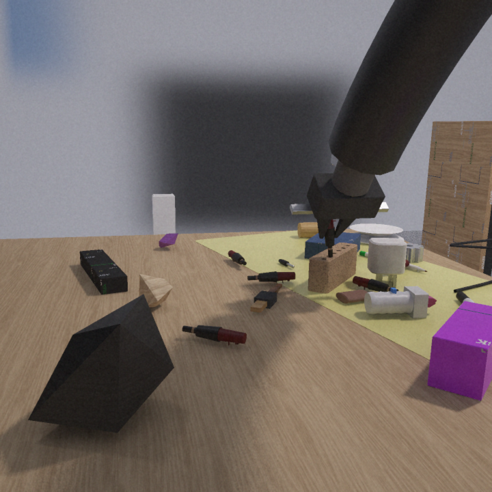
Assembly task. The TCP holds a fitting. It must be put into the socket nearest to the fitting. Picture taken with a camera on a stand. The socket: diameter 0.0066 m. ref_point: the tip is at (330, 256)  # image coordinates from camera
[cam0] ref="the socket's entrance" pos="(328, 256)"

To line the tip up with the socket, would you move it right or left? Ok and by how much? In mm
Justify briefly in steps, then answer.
Tip at (330, 256), socket at (328, 256)
Gap along the axis ≈ 0.6 mm
Pushed straight in, it lands at (330, 257)
Its miss has a component of 1.9 px right
Scale that way ≈ 0.82 px/mm
Offset = 1.9 / 0.82 = 2.3 mm
Answer: 2.3 mm left

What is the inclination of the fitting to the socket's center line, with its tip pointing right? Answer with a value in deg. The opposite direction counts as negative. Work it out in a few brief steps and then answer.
Tip at (330, 256)
30 mm back along its center line: (329, 233)
If it were straight, that would be at (331, 232)
The difference has a component of 2.5 px left
At about 0.83 px/mm, that's 2.5 / 0.83 = 3.0 mm
Its upper end leans asin(3.0 / 30) = 6° that way, so its tip points right
Answer: 6
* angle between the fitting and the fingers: 34 deg
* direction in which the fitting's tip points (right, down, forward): [0.10, 0.95, 0.31]
